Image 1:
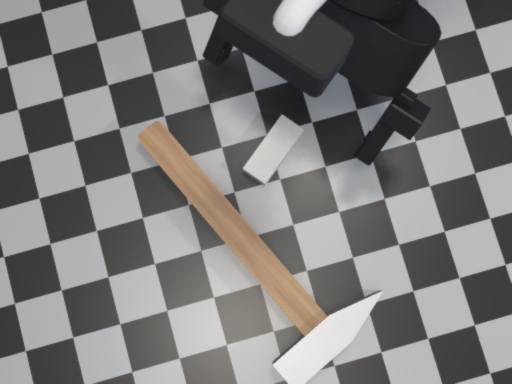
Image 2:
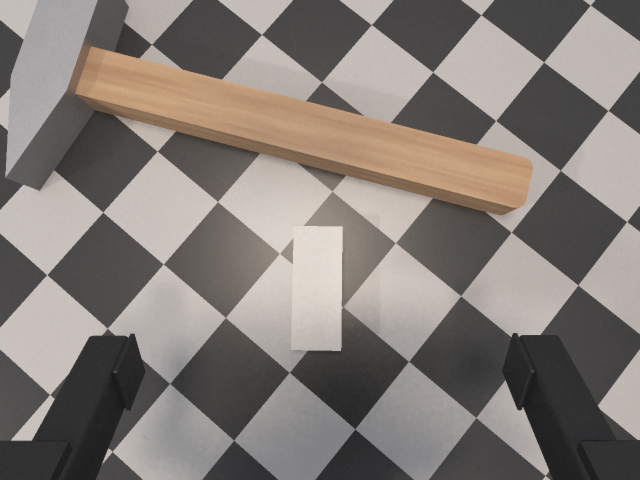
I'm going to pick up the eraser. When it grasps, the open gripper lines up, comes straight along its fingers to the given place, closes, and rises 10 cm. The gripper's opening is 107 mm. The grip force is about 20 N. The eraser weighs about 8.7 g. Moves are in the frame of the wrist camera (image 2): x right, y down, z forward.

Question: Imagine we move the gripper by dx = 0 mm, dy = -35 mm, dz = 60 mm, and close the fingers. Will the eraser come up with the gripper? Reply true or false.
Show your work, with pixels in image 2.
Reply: Open fingertips: [193, 234] and [452, 233]
Their height above the table: 9 mm
Way in: clear.
The fingers overlap it by 9 mm from their tips.
Width at the pads: 19 mm
Once gripped, the pads press on it head-on.
Weight: about 8.7 g
Center of mass: [317, 287]
The pads can hold that.
Answer: true
